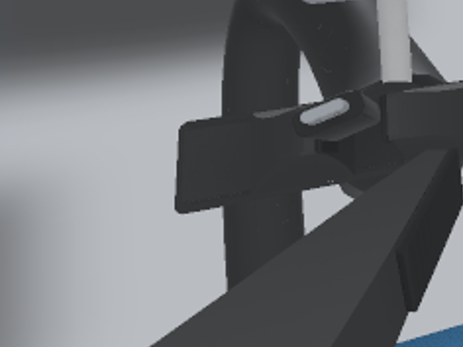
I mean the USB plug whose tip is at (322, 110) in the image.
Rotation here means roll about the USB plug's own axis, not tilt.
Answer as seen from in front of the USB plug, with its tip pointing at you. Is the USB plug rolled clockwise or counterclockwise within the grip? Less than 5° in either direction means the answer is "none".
counterclockwise

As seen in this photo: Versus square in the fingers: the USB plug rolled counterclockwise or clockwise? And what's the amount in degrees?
counterclockwise, 16°
